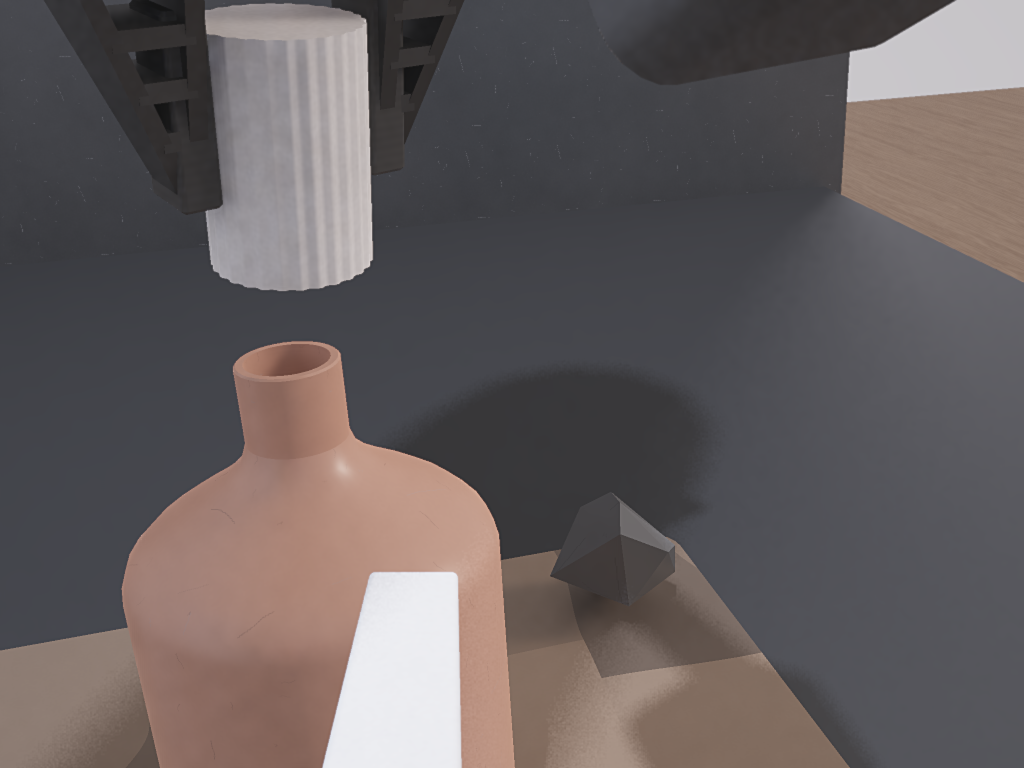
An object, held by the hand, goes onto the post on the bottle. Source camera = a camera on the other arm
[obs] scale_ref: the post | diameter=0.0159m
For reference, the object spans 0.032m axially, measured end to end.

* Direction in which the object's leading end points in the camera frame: [-0.04, 0.87, 0.49]
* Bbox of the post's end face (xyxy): [232, 340, 340, 380]
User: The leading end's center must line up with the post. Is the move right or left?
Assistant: Left
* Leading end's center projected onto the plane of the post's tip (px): [308, 370]
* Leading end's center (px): [292, 257]
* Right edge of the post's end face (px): [340, 352]
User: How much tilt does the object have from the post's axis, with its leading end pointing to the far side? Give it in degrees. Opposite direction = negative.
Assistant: 8
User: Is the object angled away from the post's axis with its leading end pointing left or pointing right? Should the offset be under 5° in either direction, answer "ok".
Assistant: ok
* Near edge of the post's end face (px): [289, 378]
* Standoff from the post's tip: 16.8 mm
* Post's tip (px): [286, 359]
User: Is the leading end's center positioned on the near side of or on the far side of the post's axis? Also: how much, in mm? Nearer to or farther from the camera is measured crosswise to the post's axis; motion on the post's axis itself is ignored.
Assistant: Near side, 5.5 mm
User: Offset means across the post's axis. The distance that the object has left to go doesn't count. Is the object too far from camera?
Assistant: No
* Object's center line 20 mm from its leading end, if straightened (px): [272, 111]
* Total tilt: 9°
